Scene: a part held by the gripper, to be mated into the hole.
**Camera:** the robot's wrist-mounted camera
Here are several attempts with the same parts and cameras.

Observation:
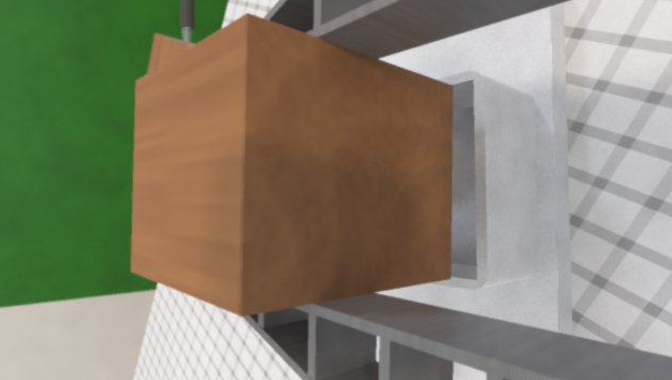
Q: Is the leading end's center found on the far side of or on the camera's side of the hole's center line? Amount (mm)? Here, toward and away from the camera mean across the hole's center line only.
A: camera's side, 1 mm
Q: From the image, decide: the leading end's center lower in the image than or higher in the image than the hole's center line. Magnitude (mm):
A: 0 mm
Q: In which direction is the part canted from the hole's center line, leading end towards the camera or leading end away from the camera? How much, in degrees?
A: 0.0°
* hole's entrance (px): [389, 183]

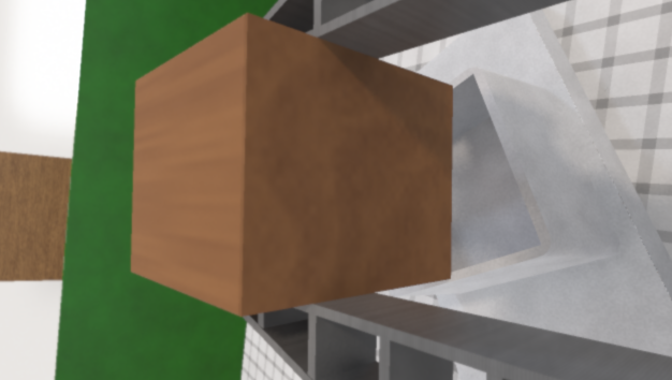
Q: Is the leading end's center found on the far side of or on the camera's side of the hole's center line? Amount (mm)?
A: 0 mm
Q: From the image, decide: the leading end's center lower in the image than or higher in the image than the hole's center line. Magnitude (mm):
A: 0 mm
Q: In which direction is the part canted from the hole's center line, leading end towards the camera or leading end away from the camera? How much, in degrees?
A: away, 10.6°
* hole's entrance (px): [429, 190]

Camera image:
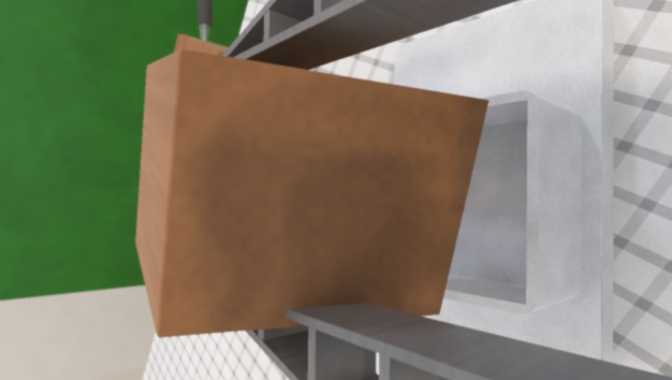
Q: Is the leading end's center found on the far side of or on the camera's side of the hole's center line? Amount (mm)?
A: camera's side, 2 mm
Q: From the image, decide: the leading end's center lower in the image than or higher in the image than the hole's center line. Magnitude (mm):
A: higher, 3 mm
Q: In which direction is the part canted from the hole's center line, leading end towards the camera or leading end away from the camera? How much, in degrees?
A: towards, 15.6°
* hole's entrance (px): [430, 200]

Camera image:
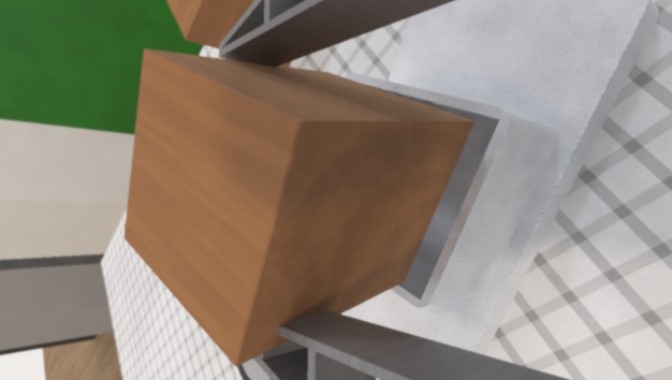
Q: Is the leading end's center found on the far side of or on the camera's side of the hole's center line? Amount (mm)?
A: far side, 2 mm
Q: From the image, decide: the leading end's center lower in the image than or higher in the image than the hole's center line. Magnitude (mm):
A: higher, 2 mm
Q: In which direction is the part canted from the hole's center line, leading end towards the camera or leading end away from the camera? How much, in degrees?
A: away, 6.3°
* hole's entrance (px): [381, 180]

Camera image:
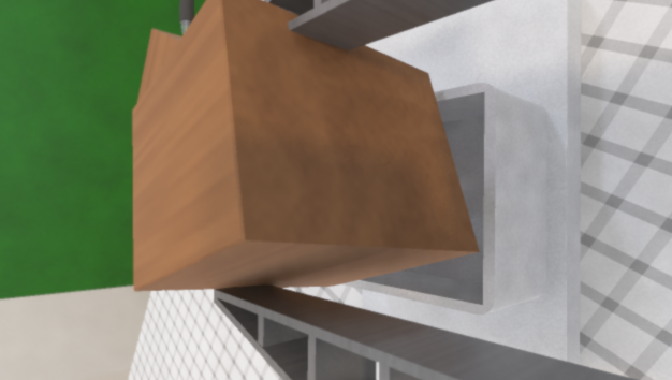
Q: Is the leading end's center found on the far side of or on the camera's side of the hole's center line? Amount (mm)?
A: far side, 2 mm
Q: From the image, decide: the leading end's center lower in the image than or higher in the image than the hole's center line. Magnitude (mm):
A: higher, 3 mm
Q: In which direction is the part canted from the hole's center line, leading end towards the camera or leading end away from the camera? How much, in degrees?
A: towards, 3.2°
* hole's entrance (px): [392, 197]

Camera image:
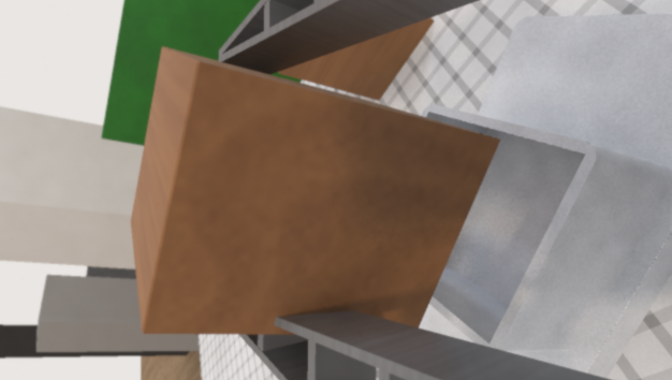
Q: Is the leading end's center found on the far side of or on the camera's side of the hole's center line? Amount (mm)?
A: camera's side, 2 mm
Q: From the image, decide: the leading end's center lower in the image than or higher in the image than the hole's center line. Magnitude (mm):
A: 0 mm
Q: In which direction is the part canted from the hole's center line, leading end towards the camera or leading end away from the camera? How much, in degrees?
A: towards, 0.4°
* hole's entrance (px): [455, 213]
